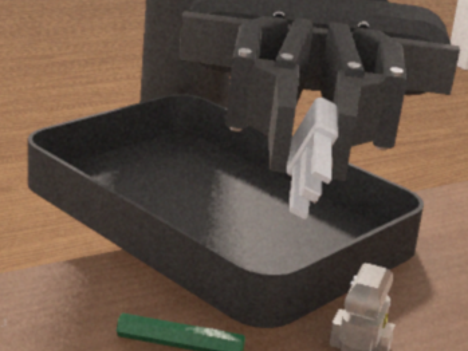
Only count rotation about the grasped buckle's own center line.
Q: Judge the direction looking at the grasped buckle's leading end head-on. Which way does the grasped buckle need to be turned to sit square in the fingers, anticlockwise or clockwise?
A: Anticlockwise
